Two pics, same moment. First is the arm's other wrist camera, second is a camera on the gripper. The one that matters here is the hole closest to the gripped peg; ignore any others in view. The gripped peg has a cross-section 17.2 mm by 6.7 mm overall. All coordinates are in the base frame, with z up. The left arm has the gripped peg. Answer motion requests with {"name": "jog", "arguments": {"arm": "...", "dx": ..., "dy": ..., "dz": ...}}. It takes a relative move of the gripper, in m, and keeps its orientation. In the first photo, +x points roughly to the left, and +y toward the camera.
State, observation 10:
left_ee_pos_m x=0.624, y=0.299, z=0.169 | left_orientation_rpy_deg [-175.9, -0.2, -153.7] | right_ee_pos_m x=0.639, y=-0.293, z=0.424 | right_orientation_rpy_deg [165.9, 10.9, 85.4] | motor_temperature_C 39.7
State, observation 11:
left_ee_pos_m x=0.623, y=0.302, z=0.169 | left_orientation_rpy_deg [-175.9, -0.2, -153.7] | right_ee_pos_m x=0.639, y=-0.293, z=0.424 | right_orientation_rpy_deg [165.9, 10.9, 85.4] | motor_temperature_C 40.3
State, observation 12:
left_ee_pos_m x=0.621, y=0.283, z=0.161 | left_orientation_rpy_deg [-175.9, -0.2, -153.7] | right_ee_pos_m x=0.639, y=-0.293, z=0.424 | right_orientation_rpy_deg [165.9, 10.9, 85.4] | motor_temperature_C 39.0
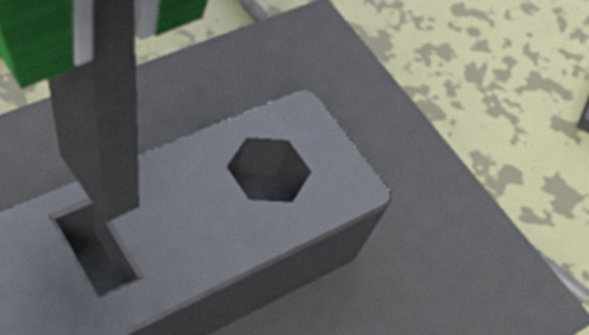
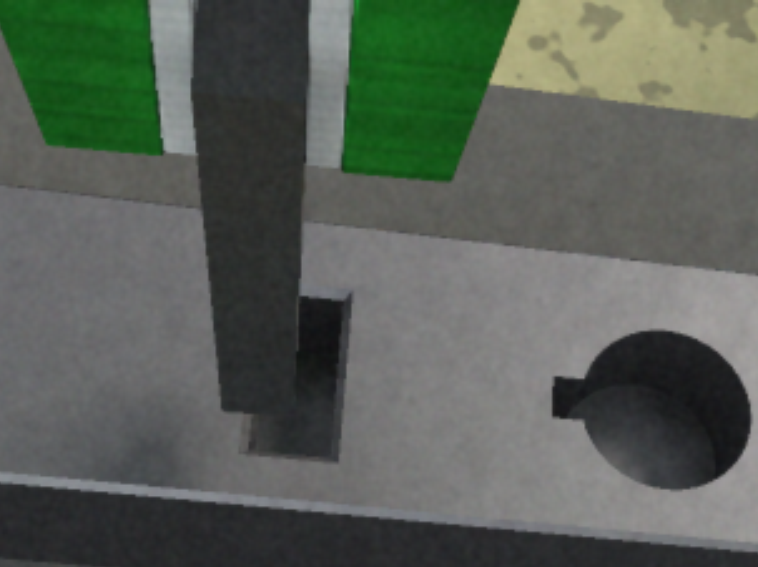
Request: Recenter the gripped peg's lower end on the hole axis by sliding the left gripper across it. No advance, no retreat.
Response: {"name": "jog", "arguments": {"arm": "left", "dx": 0.001, "dy": 0.005, "dz": 0.000}}
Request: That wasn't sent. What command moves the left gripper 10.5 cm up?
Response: {"name": "jog", "arguments": {"arm": "left", "dx": 0.000, "dy": 0.000, "dz": 0.105}}
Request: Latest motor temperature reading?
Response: 39.0 C
